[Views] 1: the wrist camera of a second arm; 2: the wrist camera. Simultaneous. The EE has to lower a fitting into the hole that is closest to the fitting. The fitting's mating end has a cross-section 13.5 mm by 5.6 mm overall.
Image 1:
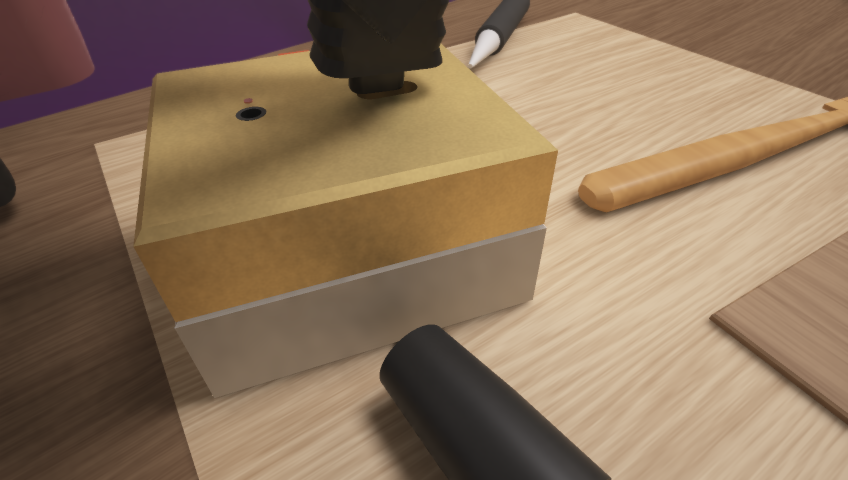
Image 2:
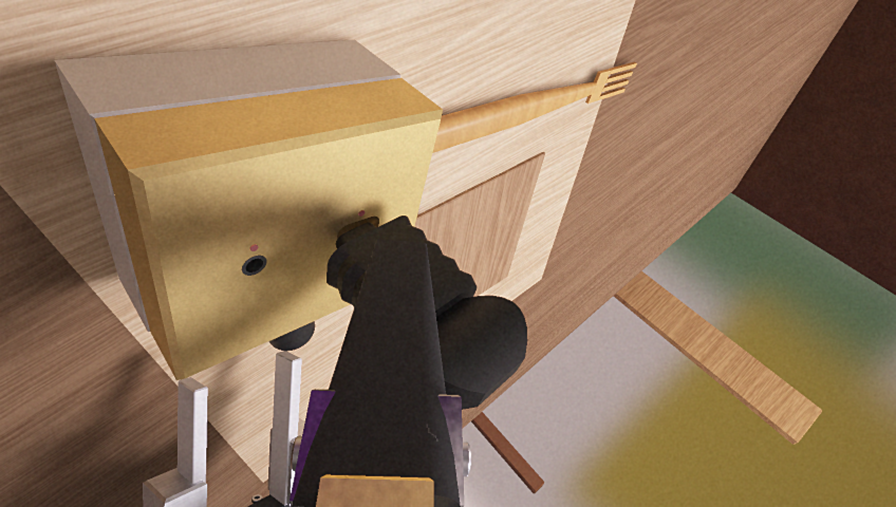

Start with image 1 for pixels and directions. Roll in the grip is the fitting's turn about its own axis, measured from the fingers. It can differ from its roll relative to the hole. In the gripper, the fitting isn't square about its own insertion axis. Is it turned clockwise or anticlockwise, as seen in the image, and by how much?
clockwise, 4°
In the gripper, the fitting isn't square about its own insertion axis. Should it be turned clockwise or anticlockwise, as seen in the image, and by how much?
anticlockwise, 4°
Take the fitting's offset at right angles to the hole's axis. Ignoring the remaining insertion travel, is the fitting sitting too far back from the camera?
No.
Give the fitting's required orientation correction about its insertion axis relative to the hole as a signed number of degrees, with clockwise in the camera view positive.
4°
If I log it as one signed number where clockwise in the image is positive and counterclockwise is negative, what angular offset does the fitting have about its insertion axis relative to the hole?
-4°
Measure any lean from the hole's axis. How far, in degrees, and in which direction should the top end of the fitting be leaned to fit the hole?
5° to the left
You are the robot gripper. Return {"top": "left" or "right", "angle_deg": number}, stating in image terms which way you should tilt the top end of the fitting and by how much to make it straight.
{"top": "left", "angle_deg": 5}
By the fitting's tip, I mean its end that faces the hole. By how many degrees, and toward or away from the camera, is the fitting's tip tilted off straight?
2 degrees, away from the camera.
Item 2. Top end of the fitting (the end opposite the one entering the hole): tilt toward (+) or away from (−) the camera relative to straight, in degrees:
2°
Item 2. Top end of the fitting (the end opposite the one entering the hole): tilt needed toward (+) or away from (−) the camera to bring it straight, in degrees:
-2°
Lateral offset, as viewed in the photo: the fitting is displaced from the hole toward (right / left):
Left
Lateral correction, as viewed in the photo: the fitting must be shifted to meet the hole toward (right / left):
Right
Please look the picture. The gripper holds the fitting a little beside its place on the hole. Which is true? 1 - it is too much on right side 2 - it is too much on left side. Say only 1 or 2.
2
